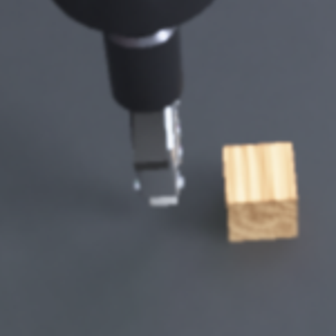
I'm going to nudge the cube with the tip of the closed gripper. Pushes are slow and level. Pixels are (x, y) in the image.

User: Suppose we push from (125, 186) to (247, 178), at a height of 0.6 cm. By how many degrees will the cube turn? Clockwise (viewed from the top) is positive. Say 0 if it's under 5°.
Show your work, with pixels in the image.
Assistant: In the image, it goes mostly right.
The center of mass is at (260, 192). Projected to the push's height, it's at (260, 202).
The push's line passes above the center of mass.
Pushing right, above the center of mass, turns it clockwise.
Answer: 24
